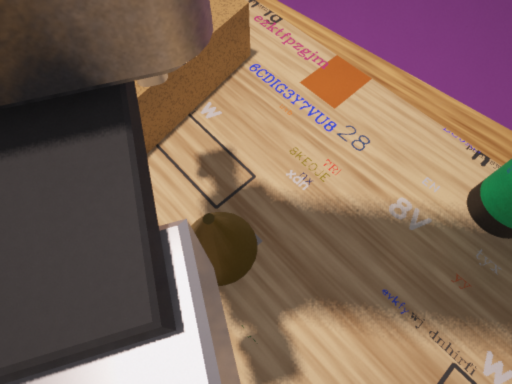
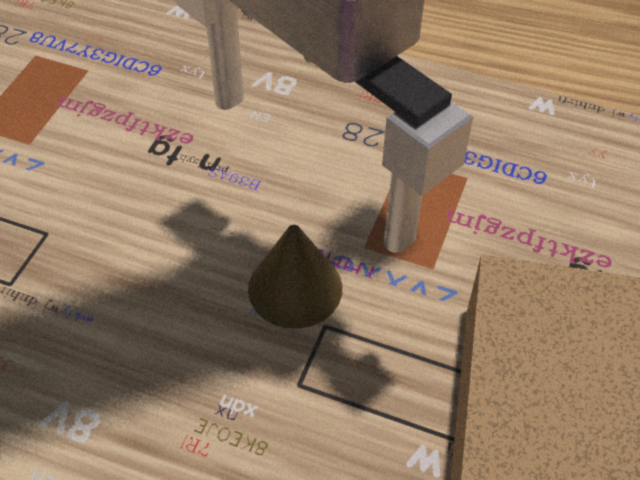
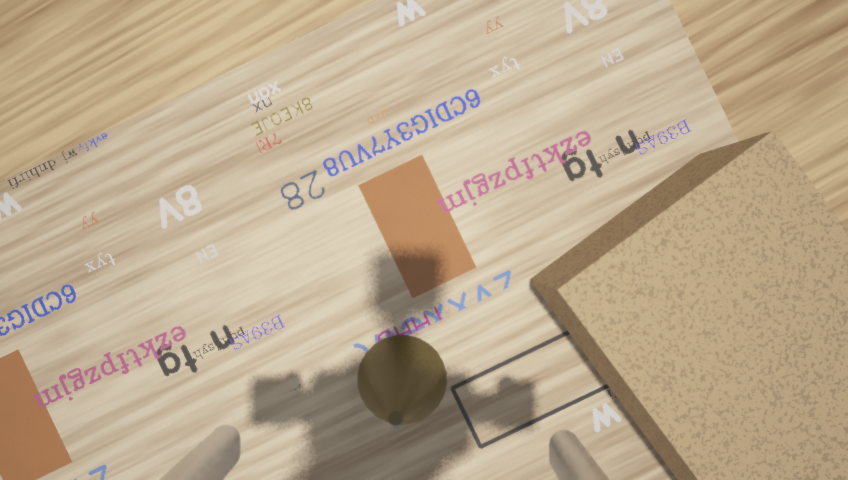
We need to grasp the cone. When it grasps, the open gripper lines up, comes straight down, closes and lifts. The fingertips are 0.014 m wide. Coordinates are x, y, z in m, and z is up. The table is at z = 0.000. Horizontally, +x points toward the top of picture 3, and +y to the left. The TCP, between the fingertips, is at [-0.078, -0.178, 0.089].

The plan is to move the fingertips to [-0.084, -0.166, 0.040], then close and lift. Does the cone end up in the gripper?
Yes.

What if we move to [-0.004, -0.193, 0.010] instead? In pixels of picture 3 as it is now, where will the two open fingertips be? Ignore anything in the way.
[337, 227] and [531, 229]

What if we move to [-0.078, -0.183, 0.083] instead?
[261, 437] and [556, 442]

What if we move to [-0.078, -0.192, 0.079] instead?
[294, 431] and [579, 435]

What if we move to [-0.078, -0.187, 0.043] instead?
[308, 393] and [537, 397]

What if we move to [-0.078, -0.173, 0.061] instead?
[258, 410] and [513, 414]

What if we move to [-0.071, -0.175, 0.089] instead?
[233, 424] and [540, 428]
